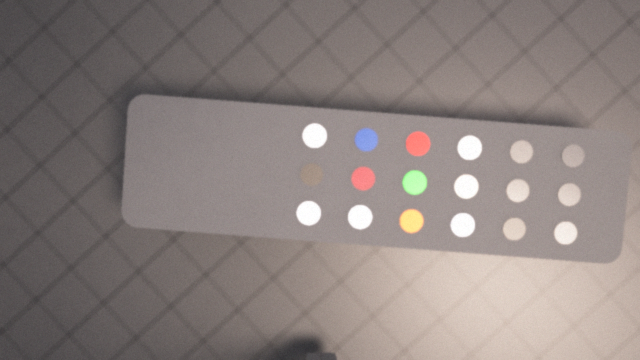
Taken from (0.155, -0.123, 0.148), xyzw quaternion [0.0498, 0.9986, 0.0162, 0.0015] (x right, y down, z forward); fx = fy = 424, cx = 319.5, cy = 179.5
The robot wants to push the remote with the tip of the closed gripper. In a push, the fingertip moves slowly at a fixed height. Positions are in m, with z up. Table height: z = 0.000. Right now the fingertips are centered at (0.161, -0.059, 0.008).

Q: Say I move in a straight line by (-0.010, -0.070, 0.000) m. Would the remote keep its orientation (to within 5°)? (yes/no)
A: no
